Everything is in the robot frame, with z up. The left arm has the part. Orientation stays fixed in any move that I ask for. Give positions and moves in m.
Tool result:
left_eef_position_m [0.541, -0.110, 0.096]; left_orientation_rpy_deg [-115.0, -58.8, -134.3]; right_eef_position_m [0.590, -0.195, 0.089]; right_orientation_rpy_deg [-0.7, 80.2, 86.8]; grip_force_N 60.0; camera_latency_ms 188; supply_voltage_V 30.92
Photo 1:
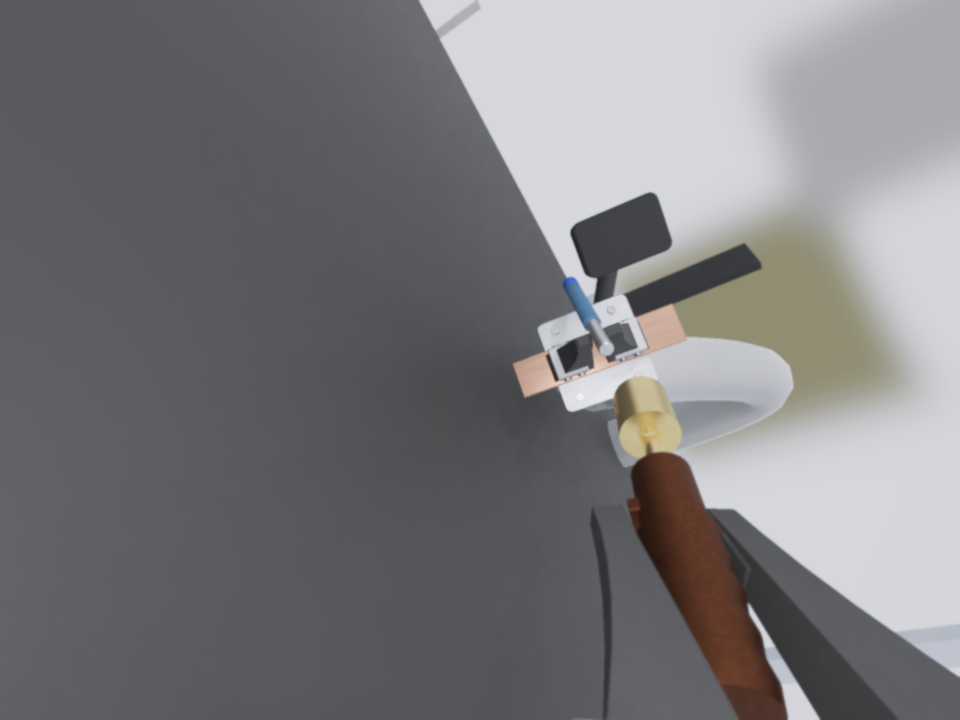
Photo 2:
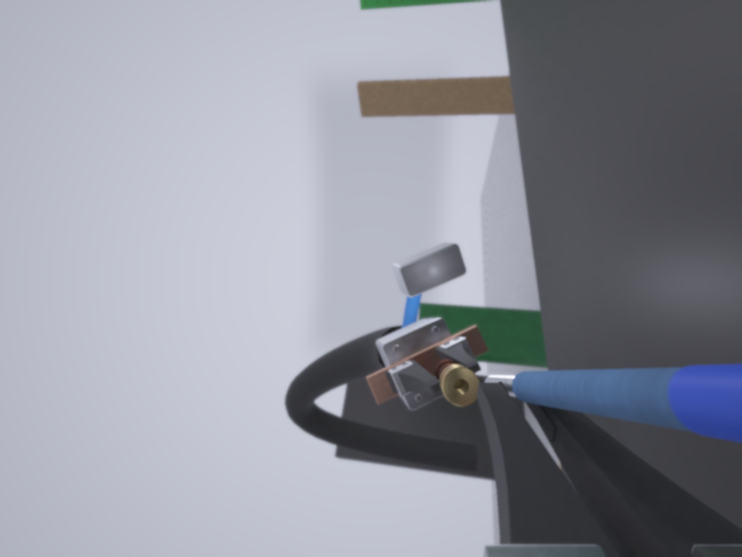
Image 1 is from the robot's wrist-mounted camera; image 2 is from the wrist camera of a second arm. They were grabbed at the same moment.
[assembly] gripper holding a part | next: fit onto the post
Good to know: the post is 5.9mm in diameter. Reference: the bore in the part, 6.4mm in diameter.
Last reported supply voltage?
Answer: 30.92 V
